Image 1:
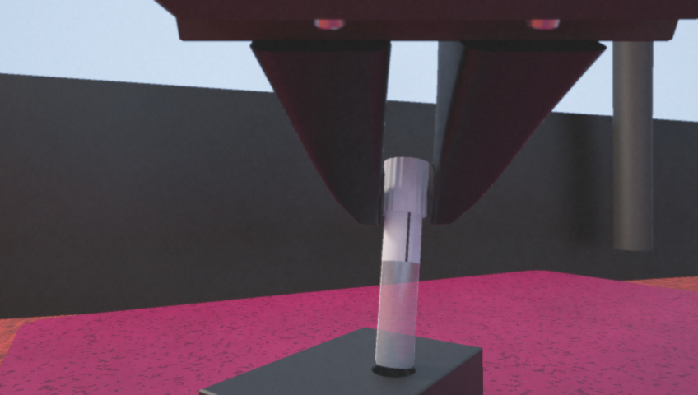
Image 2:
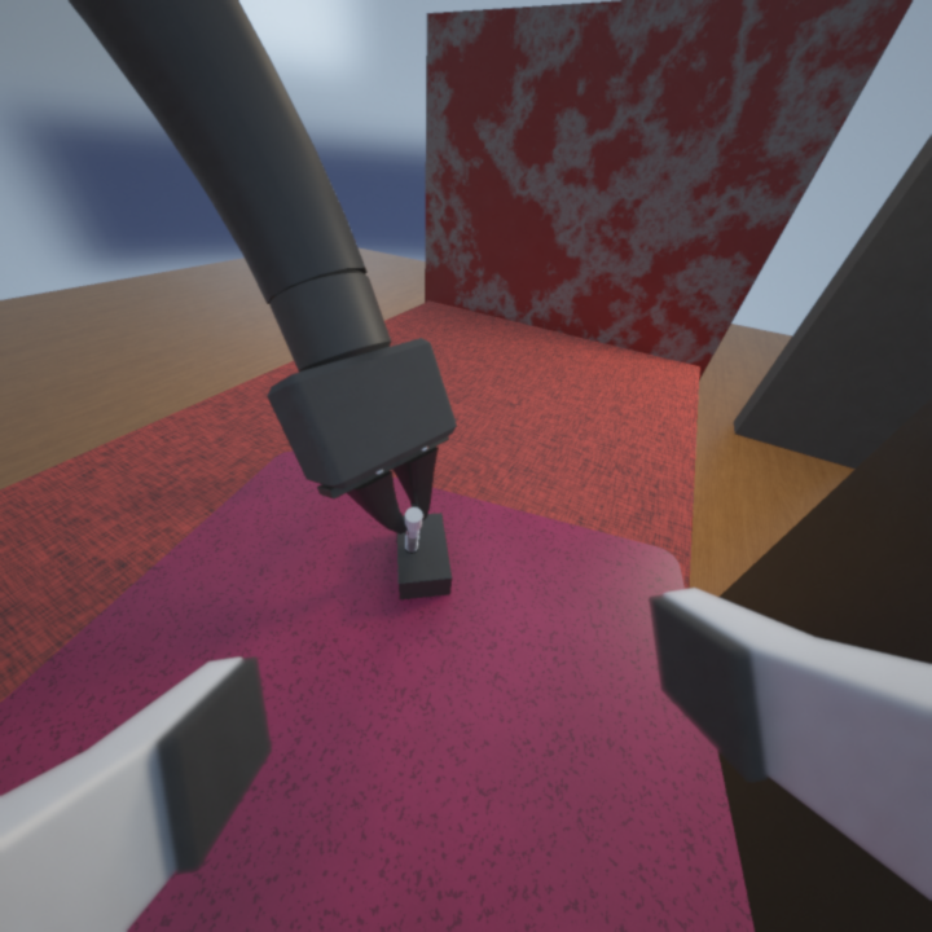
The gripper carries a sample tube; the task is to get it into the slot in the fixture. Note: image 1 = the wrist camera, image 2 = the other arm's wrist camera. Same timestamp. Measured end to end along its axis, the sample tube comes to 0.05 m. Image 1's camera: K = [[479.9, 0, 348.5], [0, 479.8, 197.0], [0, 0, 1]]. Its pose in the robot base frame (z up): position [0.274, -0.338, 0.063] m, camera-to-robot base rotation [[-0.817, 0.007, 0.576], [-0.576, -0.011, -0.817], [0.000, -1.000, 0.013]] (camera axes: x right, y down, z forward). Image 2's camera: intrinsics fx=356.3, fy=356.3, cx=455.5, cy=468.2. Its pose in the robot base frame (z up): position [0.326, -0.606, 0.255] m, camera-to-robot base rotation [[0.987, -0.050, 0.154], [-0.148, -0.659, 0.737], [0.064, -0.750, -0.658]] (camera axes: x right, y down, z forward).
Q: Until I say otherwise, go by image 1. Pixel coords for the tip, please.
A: (394, 365)

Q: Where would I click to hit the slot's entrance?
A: (393, 369)

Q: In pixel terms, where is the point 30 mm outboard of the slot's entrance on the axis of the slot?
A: (393, 243)

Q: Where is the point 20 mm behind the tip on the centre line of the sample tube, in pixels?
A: (399, 280)

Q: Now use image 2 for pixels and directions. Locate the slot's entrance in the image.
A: (411, 548)

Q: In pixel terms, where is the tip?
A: (411, 547)

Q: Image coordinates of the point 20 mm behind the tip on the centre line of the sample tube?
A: (412, 535)

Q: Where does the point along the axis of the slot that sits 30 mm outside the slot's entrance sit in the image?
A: (411, 523)

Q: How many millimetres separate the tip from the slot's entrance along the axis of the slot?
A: 1.0 mm

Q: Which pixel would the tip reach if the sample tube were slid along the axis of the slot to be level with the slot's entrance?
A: (411, 548)

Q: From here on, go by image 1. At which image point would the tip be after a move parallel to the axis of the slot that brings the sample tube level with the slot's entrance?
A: (394, 369)

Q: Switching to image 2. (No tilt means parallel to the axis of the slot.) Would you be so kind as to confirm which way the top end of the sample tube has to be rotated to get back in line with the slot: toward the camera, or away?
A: Away

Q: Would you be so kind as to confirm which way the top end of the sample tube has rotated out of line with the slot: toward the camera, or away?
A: Toward
